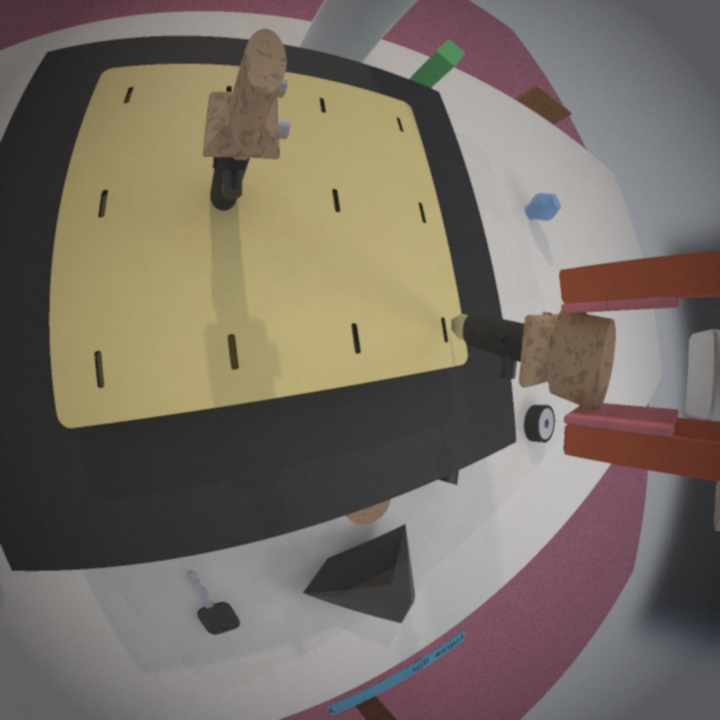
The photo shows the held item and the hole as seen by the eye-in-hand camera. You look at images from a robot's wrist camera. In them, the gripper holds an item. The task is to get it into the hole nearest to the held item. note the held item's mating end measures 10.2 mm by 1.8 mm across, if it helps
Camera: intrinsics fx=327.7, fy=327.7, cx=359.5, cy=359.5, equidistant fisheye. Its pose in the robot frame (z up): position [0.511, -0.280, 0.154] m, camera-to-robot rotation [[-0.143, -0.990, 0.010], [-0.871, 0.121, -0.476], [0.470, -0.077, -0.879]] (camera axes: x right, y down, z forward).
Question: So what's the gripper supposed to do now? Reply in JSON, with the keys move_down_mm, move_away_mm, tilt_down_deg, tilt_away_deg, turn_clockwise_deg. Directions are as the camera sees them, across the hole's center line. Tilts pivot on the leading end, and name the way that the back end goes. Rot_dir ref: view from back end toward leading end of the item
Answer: {"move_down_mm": 1.6, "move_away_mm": -2.3, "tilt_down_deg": -16, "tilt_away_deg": 10, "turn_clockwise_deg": 0}
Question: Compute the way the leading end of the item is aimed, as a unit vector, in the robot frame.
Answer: [0.29, -0.14, -0.95]
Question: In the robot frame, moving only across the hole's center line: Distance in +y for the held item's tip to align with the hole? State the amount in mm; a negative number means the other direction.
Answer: 2.1
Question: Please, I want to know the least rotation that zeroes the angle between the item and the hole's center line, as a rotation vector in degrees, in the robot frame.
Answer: [8, 17, 0]
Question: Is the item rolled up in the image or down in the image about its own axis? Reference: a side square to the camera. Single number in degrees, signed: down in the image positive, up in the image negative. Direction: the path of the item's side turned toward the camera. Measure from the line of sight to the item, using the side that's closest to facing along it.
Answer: 14
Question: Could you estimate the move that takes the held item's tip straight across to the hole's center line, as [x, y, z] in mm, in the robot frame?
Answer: [-1.8, 2.1, 0.0]
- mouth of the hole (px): [444, 329]
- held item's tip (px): [451, 324]
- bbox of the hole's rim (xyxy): [440, 317, 448, 342]
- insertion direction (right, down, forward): [-0.47, 0.08, 0.88]
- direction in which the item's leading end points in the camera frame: [-0.36, -0.24, 0.90]
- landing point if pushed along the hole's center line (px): [447, 325]
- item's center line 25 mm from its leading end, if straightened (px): [498, 313]
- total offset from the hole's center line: 2.8 mm
